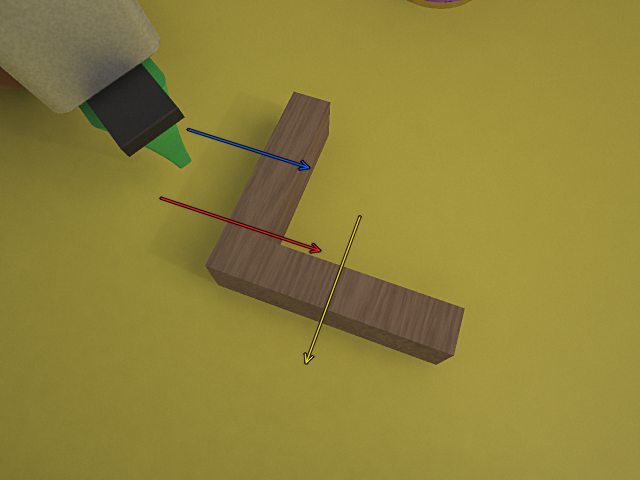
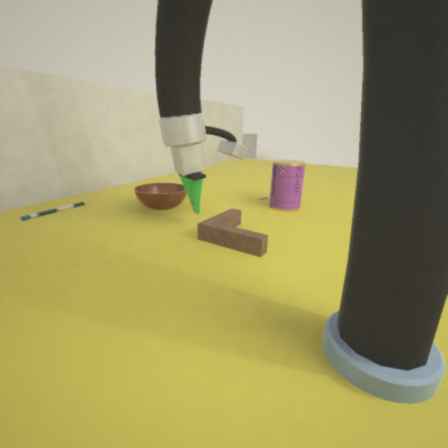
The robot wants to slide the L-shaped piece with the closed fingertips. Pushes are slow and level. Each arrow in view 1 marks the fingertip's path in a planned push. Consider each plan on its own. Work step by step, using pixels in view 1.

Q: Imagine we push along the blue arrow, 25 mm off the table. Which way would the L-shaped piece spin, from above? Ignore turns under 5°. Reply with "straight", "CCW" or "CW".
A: Center of mass: (309, 239)
Path: (188, 129) to (308, 167)
Looking along the push, its line passes 35 mm left of the center of mass.
Pushing on the left turns it clockwise.
Answer: CW

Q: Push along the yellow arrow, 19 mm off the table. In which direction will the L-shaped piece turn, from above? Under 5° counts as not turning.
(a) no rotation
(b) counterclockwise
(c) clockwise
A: Center of mass: (309, 239)
Path: (359, 216) to (306, 362)
Looking along the push, its line passes 21 mm left of the center of mass.
Pushing on the left turns it clockwise.
Answer: c
